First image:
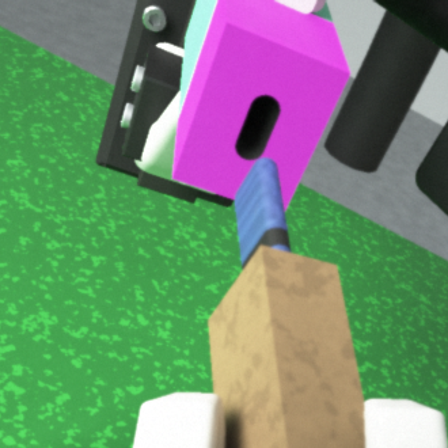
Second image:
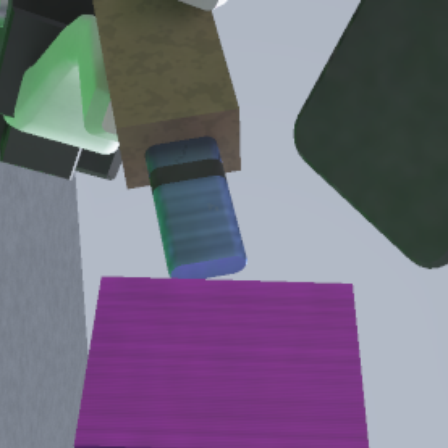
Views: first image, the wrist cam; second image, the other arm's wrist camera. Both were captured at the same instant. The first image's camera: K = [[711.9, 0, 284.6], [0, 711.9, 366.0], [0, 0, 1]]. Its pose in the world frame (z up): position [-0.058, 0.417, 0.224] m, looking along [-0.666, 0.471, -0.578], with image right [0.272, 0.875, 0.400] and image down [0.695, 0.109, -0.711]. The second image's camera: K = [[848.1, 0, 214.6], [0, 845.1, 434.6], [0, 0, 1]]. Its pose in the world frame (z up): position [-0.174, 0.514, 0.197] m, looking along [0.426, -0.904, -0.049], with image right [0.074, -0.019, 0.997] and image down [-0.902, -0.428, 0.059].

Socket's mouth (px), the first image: (257,128)
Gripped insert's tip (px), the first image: (255,181)
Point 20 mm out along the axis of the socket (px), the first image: (265,219)
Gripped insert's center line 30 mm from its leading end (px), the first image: (287,420)
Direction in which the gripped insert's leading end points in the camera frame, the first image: [-0.12, -0.85, 0.52]
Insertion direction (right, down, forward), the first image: [-0.07, -0.69, 0.72]
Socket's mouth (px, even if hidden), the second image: (224,345)
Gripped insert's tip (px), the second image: (208,269)
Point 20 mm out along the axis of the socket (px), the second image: (229,199)
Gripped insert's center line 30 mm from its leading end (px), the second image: (160,58)
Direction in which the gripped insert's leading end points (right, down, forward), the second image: [0.18, 0.86, -0.47]
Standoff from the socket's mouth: 9.6 mm
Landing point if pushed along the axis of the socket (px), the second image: (204,344)
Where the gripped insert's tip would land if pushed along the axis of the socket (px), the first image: (252,141)
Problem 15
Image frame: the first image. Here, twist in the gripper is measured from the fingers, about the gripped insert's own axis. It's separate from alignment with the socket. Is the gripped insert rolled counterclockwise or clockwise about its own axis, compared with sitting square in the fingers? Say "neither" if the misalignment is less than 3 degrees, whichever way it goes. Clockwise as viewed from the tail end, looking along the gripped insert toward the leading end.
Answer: Clockwise
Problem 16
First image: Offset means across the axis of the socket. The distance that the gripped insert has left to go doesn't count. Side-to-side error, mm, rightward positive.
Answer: -0.7 mm
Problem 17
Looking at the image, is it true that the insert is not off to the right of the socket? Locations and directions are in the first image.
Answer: Yes
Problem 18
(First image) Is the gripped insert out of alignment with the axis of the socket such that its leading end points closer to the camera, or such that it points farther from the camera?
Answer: Closer
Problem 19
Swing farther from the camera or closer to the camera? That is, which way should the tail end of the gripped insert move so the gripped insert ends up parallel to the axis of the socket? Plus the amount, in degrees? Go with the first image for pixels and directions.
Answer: Closer, 15 degrees
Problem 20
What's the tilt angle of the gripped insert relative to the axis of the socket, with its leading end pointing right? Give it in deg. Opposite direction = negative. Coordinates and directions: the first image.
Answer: -2
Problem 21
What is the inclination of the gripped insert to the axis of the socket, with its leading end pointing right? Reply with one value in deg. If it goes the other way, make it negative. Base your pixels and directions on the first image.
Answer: -2
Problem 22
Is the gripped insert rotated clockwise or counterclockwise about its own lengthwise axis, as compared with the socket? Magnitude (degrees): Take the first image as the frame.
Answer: Clockwise, 4 degrees
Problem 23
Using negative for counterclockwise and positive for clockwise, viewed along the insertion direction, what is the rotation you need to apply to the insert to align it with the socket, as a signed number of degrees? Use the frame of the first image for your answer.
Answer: -4°
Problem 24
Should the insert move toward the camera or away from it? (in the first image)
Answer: toward
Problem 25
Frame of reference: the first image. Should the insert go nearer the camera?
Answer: Yes
